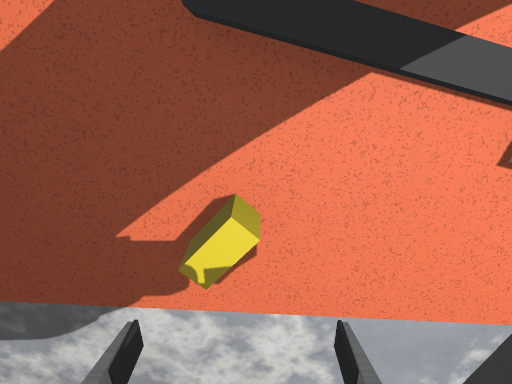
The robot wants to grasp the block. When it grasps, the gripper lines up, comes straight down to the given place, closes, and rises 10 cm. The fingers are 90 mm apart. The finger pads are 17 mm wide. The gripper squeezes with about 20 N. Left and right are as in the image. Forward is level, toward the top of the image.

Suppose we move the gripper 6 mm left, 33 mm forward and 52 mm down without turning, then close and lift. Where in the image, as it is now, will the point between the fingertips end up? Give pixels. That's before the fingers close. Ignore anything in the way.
(232, 218)

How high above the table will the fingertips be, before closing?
43 mm

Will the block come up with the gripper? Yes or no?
No
